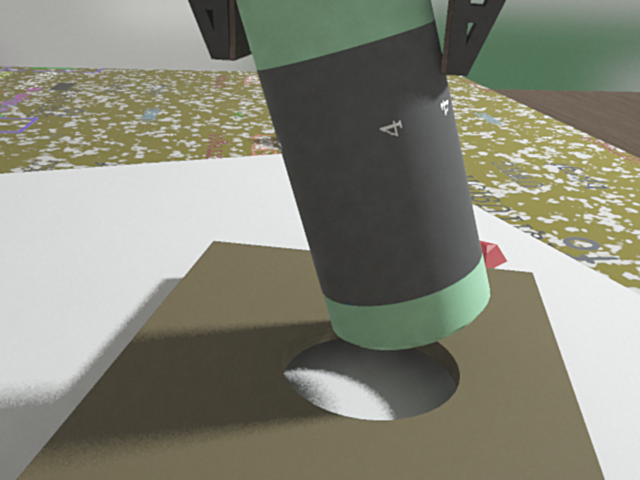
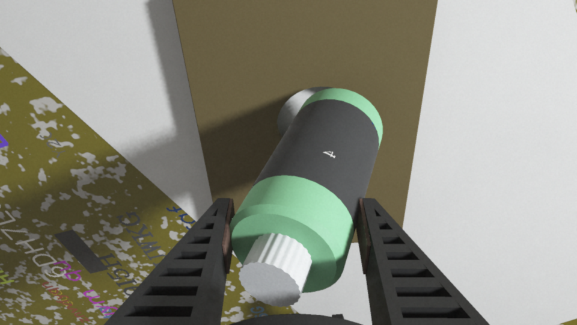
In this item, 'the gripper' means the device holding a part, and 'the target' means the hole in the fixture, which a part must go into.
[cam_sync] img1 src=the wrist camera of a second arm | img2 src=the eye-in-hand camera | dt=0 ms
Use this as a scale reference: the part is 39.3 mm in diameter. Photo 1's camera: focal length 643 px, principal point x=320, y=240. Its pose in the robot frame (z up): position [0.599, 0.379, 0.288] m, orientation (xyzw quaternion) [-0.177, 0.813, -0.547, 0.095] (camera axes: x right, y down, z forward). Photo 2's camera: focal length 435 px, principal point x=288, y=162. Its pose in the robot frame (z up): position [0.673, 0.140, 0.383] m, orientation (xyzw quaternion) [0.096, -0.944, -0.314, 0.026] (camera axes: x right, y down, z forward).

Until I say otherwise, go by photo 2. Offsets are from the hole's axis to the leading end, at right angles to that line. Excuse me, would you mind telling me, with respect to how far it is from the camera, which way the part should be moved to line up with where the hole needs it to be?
Farther from the camera
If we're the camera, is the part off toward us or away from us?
toward us
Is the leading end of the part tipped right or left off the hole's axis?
right
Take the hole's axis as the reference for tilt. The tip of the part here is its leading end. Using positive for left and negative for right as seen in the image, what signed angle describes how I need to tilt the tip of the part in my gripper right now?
18°
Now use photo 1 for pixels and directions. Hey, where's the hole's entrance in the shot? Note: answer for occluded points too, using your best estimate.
x=370, y=363
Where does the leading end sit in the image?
x=410, y=311
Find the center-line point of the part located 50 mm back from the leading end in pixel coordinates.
x=361, y=114
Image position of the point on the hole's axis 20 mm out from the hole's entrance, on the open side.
x=376, y=290
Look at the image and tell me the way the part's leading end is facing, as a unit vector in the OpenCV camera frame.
[0.26, 0.91, 0.32]
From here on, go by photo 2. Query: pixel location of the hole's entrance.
x=320, y=126
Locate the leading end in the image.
x=340, y=125
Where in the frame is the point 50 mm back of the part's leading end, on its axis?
x=310, y=193
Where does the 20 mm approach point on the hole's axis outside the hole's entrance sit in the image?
x=322, y=149
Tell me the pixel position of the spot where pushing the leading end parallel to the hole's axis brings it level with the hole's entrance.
x=338, y=112
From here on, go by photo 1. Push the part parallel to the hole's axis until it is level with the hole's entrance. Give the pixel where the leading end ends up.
x=406, y=351
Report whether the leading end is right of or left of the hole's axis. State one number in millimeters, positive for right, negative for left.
8.6
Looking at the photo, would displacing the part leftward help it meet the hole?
Yes
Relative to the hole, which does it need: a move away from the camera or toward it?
toward
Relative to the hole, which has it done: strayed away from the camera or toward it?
away
